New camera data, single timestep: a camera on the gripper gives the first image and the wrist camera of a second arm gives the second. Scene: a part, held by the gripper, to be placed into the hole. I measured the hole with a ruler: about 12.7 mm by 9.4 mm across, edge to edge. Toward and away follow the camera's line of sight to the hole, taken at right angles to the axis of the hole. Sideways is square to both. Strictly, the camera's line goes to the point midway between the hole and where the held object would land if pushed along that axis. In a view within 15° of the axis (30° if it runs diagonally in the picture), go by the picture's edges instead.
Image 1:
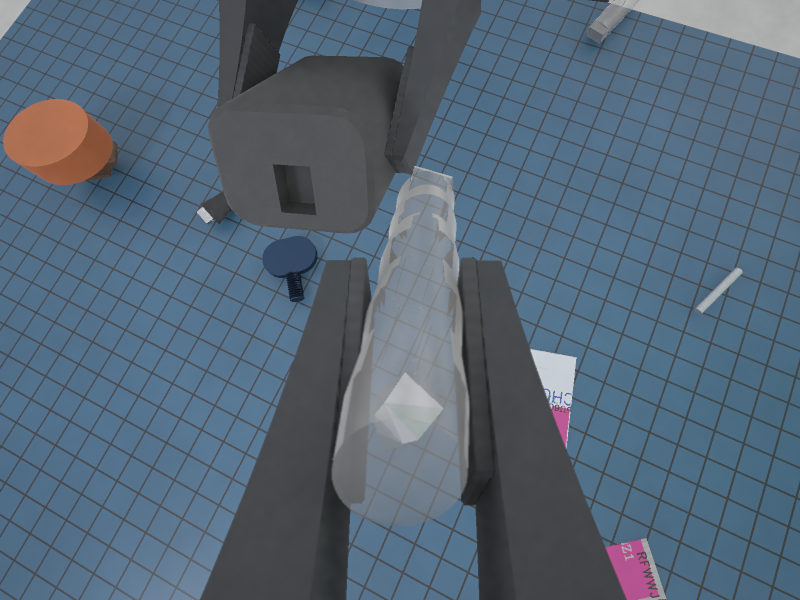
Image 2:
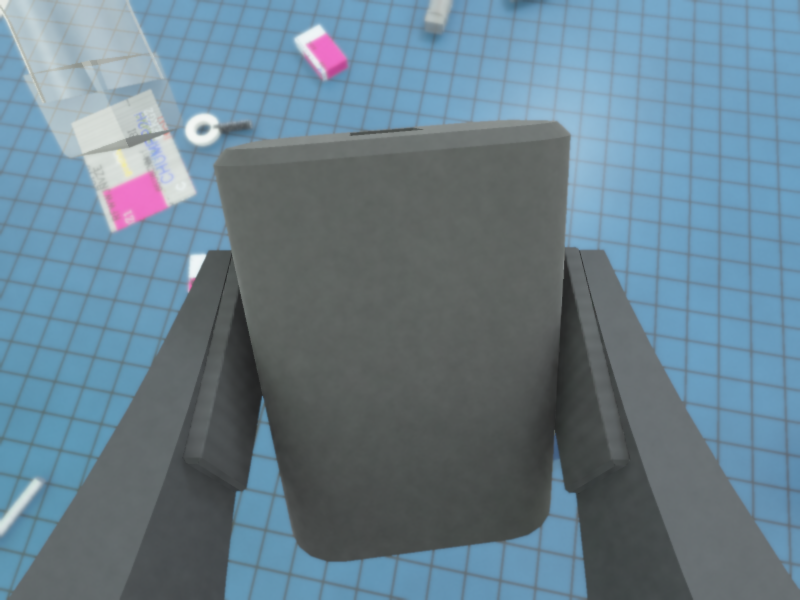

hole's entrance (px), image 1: (295, 190)
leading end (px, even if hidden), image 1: (426, 196)
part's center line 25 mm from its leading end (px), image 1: (421, 237)
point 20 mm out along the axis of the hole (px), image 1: (261, 230)
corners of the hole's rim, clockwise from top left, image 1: (272, 164), (309, 166), (316, 215), (281, 212)
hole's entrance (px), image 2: (383, 131)
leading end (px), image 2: (130, 141)
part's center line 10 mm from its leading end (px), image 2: (91, 55)
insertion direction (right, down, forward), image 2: [0.08, 0.93, 0.37]
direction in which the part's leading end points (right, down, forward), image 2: [0.18, 0.85, 0.49]
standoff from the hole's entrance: 1.4 mm
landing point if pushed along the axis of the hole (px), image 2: (133, 152)
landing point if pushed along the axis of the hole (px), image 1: (426, 193)
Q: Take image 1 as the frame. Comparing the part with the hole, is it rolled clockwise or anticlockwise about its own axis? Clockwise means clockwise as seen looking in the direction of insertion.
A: clockwise
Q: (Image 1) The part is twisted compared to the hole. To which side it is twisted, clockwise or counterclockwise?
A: Clockwise
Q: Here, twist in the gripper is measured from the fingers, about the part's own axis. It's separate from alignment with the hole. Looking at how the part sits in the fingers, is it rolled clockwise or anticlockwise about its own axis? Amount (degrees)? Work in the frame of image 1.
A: 15° clockwise
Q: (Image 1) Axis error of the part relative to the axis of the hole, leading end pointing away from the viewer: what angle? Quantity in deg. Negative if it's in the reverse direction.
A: 10
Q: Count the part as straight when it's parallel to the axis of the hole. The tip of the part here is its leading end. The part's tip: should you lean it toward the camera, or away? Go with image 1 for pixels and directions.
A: toward
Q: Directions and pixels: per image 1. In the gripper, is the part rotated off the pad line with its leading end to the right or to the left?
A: right
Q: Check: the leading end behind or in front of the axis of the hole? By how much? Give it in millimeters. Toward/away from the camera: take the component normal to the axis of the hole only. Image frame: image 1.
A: 18.6 mm in front
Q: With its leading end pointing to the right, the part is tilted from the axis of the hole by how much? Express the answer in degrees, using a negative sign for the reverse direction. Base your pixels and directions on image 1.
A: -1
